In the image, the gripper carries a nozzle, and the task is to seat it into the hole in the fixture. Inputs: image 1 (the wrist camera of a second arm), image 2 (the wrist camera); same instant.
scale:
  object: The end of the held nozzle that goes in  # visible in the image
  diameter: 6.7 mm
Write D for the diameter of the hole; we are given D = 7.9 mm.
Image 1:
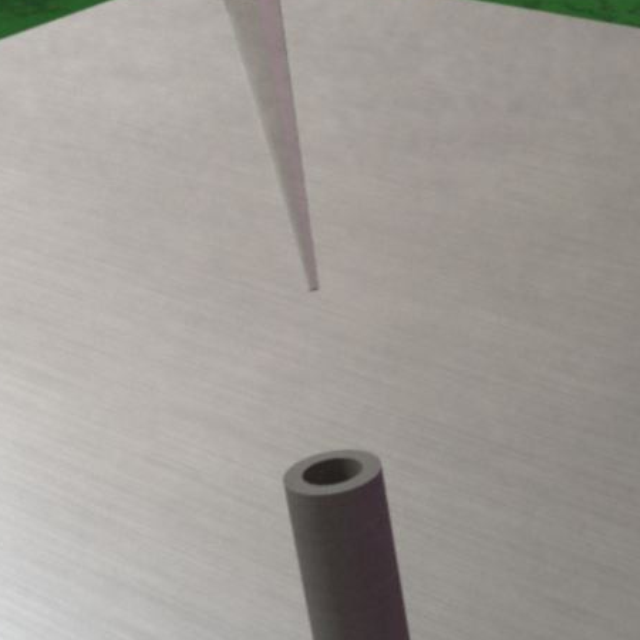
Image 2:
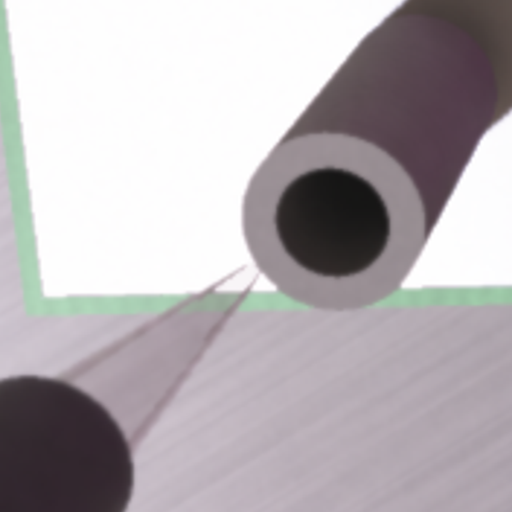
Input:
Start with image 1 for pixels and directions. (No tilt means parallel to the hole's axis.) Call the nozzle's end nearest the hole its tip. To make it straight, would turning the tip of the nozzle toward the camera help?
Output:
No

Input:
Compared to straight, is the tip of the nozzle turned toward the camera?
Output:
Yes

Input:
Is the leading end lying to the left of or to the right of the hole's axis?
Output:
Right

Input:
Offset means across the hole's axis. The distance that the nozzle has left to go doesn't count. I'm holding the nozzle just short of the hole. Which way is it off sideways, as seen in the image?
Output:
Right.

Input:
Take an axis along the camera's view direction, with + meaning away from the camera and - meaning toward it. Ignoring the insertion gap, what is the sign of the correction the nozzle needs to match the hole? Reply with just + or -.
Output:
-

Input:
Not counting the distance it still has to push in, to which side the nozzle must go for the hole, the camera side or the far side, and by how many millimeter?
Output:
To the camera side, 2.4 mm.

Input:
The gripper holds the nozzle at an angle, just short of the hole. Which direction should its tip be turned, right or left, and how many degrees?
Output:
Left, 2.2 degrees

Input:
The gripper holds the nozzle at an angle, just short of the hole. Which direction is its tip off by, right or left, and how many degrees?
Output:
Right, 2.2 degrees
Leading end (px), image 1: (314, 289)
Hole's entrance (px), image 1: (332, 471)
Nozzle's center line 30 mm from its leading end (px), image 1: (262, 49)
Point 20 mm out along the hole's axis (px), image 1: (306, 323)
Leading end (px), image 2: (249, 273)
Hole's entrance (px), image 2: (332, 222)
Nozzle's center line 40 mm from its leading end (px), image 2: (25, 478)
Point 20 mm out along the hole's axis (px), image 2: (281, 299)
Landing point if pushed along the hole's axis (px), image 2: (312, 185)
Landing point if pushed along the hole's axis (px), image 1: (343, 461)

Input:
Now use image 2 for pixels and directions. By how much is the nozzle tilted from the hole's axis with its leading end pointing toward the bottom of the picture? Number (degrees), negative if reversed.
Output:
0.4
